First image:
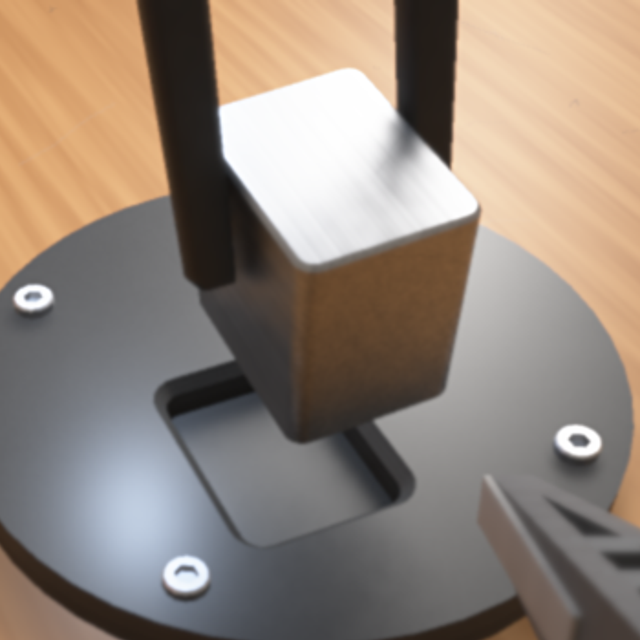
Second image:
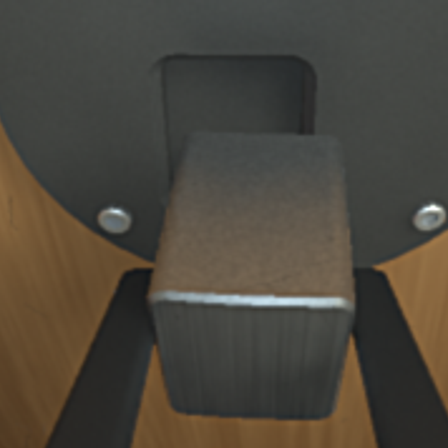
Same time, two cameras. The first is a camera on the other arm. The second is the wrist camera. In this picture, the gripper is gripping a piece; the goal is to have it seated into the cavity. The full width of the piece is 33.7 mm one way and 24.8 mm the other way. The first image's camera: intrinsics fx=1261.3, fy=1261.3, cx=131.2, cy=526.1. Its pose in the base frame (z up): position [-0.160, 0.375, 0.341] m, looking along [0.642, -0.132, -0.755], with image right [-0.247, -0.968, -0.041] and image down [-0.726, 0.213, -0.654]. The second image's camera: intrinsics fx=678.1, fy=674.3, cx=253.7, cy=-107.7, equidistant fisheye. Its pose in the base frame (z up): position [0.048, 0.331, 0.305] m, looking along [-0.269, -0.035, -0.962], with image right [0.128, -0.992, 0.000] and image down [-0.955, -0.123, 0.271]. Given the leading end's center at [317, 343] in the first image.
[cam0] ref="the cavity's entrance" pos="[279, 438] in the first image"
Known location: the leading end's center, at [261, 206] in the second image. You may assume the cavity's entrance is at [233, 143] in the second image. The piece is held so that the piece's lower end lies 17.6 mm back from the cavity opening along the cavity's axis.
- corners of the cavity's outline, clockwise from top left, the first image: [159, 391], [304, 347], [411, 489], [251, 543]
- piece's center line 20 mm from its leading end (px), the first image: [326, 236]
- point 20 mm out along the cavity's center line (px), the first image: [286, 339]
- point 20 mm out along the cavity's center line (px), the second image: [230, 214]
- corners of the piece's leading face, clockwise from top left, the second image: [185, 131], [338, 135], [325, 265], [196, 261]
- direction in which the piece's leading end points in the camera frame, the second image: [0.05, -0.33, 0.94]
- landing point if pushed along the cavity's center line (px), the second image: [260, 144]
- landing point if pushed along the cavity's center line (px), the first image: [309, 430]
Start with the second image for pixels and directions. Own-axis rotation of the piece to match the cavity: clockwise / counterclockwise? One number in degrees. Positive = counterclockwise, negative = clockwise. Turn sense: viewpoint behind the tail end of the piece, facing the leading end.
0
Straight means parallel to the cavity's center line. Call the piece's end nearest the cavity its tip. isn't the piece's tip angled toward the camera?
yes
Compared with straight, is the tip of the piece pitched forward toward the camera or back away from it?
The tip is pitched forward toward the camera.
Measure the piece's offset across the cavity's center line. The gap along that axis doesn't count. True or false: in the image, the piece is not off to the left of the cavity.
True
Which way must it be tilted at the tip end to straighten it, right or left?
left
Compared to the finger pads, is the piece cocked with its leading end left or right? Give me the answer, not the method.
right
